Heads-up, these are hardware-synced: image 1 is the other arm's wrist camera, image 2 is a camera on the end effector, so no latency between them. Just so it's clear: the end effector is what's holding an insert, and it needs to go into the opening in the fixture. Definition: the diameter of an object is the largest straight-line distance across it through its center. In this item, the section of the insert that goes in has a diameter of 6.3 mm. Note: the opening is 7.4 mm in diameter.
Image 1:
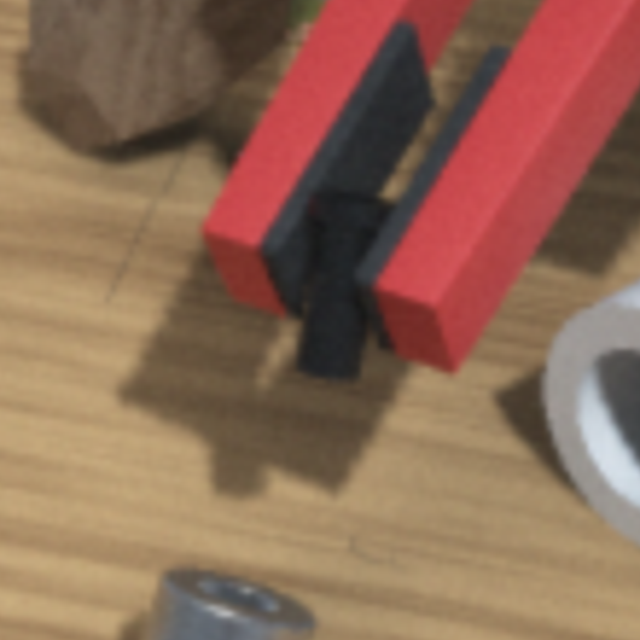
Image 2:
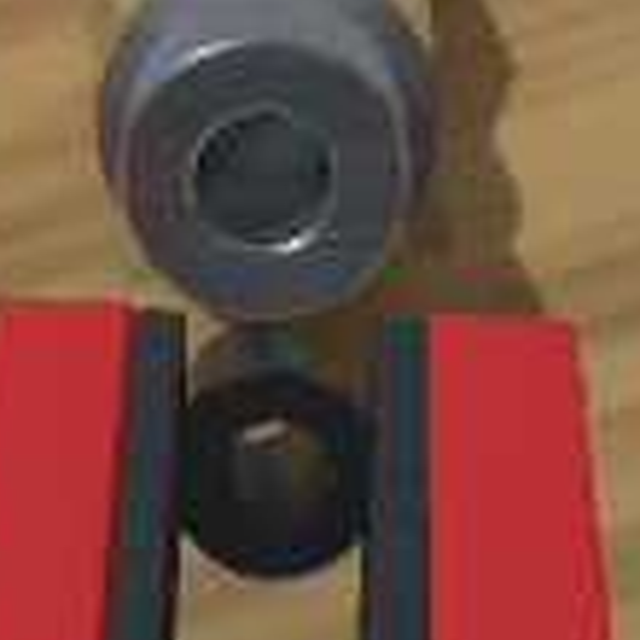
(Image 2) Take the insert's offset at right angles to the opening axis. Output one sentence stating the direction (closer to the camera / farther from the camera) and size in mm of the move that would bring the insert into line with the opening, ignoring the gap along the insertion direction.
Move it 4.1 mm closer to the camera.
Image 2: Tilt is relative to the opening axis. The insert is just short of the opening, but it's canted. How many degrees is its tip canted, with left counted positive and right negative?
+4°
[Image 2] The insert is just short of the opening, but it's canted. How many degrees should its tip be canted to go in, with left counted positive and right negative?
-4°
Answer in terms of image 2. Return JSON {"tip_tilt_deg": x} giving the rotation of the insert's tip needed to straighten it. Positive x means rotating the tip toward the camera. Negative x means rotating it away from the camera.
{"tip_tilt_deg": 7}
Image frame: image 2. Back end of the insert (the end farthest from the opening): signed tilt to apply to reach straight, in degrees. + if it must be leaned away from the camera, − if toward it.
7°
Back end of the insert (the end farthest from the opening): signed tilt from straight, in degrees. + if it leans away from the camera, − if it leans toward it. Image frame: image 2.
-7°
